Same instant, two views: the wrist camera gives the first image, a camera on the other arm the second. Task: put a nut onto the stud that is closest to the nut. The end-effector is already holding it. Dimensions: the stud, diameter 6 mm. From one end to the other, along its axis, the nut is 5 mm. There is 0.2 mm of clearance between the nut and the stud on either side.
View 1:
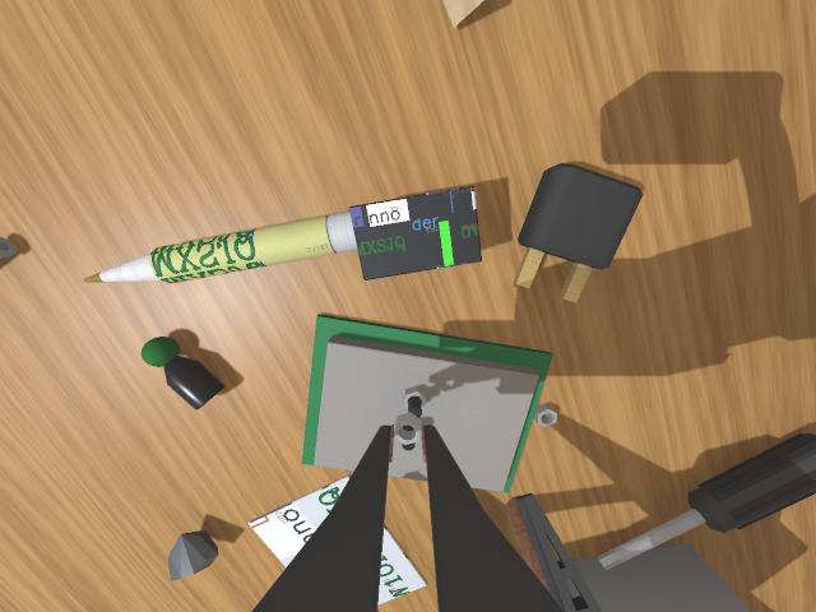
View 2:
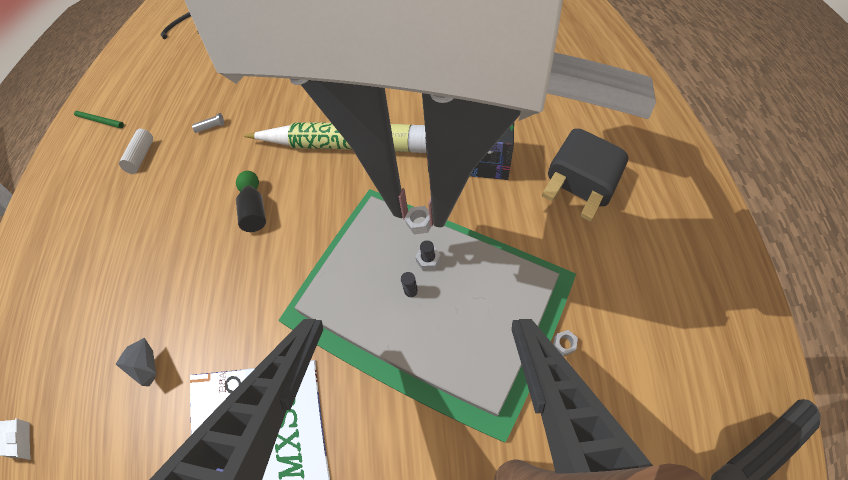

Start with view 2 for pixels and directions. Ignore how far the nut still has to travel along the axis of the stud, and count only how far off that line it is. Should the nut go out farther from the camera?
No

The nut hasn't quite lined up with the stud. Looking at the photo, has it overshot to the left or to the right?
It has overshot to the left.

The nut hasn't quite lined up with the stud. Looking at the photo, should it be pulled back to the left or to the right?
It should be pulled back to the right.
